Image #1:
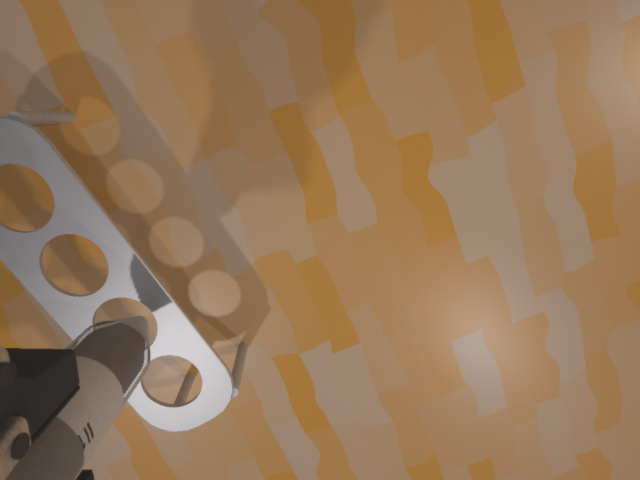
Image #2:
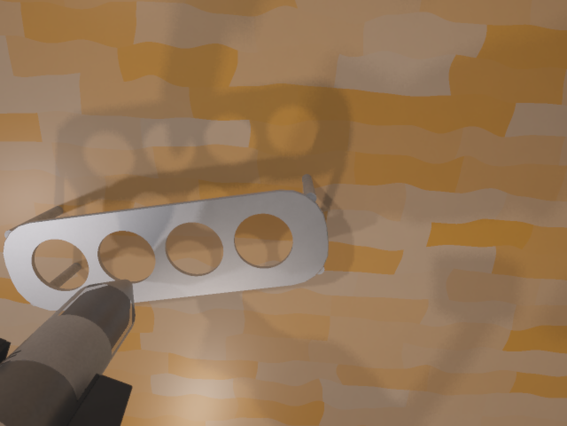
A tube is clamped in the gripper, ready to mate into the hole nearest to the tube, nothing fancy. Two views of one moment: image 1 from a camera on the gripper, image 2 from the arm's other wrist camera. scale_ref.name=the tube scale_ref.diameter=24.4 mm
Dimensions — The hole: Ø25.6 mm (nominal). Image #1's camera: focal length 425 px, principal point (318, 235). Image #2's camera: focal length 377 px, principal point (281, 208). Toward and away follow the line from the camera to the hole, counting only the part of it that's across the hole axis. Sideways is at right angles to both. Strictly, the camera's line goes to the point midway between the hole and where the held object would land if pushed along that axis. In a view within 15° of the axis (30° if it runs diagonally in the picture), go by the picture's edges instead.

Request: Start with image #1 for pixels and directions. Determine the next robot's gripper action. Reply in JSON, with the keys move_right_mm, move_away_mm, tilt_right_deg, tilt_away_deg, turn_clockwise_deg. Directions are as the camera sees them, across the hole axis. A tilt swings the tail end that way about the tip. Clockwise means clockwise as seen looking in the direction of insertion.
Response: {"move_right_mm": -3.6, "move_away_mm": 9.4, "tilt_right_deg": 2, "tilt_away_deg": -1, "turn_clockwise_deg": 0}

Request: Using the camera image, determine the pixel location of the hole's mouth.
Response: (125, 326)

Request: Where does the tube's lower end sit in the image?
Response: (140, 322)

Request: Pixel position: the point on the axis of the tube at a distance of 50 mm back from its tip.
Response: (66, 410)

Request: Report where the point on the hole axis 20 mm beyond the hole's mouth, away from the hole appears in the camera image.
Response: (103, 354)

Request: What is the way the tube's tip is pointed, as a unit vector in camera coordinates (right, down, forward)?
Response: [-0.01, -0.27, 0.96]

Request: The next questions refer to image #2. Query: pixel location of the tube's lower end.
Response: (125, 285)

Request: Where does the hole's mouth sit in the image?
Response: (126, 257)

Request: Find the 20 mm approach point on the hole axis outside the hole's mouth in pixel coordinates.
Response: (105, 279)

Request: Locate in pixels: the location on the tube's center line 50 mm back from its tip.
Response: (61, 362)

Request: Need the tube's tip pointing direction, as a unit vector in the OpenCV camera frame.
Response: [-0.01, -0.27, 0.96]

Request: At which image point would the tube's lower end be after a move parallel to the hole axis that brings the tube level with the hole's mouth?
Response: (131, 278)

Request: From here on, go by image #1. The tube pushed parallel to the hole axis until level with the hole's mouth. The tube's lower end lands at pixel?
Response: (145, 314)

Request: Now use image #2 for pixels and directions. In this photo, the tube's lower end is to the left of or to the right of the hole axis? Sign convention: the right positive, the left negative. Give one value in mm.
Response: 7.7
